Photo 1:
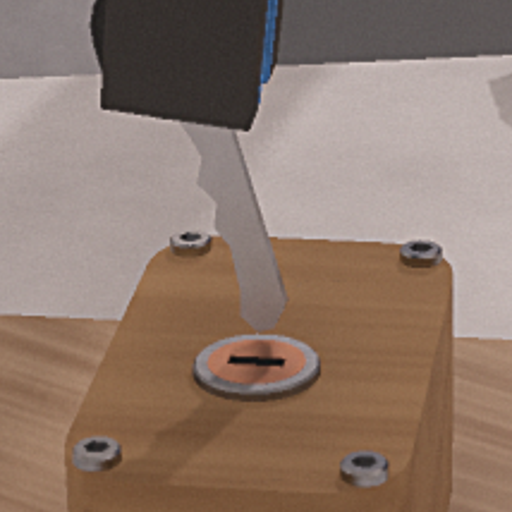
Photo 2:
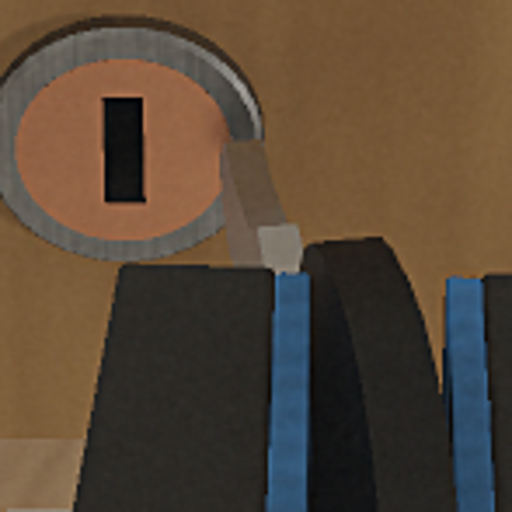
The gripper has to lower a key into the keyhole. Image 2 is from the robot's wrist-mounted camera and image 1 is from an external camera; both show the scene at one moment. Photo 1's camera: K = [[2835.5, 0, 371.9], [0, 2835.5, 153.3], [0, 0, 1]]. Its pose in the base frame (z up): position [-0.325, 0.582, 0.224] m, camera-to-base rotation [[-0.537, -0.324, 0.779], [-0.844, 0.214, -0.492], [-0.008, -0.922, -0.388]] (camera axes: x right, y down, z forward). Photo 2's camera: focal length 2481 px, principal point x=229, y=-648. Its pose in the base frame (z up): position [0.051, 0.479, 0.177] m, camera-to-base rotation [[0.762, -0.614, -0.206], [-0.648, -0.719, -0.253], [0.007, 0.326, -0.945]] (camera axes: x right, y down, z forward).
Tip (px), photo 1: x=267, y=327
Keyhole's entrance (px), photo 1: x=256, y=361
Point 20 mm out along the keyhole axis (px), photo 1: x=253, y=230
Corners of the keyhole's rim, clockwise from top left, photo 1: x=229, y=355, x=286, y=358, x=283, y=367, x=226, y=364
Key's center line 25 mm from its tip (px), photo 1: x=215, y=162
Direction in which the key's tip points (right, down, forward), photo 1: [0.28, 0.94, 0.21]
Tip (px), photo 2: x=238, y=171
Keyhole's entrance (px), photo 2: x=123, y=150
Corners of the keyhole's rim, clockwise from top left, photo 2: x=101, y=97, x=142, y=97, x=145, y=203, x=105, y=203
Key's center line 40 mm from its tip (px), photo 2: x=357, y=472
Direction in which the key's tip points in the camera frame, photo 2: [-0.14, -0.03, 0.99]
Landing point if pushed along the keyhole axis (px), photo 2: x=238, y=154
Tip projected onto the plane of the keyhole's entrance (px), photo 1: x=267, y=338
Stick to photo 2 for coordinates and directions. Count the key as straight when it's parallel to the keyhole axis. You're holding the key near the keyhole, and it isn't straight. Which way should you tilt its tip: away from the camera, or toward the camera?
toward
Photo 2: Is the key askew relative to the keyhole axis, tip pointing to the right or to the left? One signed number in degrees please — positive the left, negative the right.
7
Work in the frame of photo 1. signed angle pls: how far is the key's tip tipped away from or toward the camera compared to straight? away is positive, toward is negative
-11°
